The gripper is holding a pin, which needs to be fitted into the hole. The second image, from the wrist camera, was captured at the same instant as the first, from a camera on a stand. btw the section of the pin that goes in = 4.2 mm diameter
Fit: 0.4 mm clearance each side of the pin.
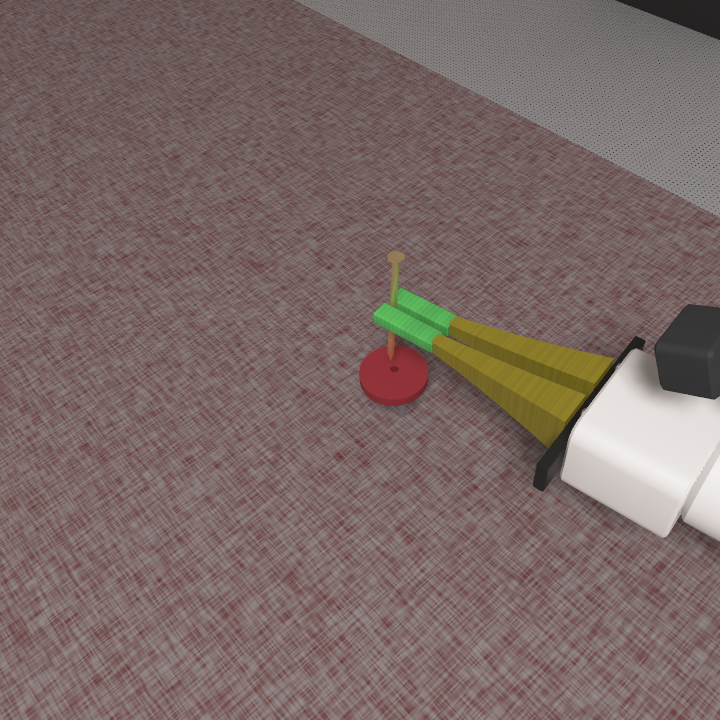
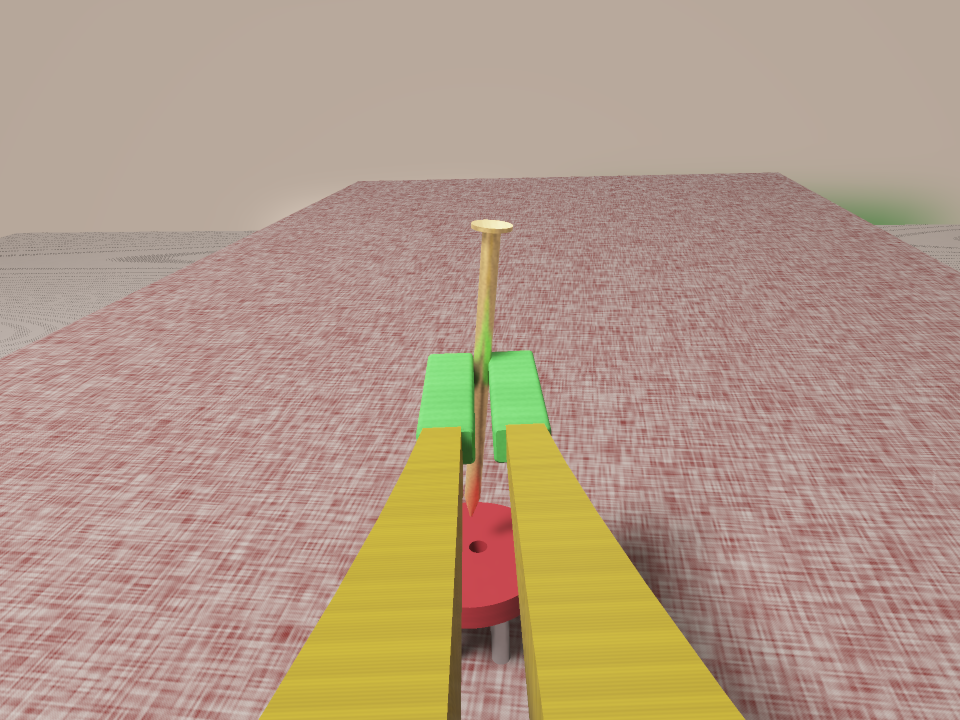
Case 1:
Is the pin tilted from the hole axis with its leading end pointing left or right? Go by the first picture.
Left
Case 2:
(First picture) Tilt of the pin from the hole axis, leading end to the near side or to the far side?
Near side
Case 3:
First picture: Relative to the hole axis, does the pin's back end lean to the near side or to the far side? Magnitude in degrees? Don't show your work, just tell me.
Far side, 5°
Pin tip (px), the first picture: (390, 360)
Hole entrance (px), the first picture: (394, 369)
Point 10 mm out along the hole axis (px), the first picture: (394, 358)
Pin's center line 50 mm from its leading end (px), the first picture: (393, 297)
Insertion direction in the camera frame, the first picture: [0.06, 0.63, 0.77]
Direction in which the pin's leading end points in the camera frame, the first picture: [-0.01, 0.70, 0.72]
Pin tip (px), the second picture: (471, 516)
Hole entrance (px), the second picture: (478, 546)
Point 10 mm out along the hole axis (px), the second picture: (476, 516)
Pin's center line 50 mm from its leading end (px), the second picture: (483, 344)
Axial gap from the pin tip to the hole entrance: 9 mm
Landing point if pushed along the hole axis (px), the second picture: (472, 543)
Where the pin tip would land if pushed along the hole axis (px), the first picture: (390, 369)
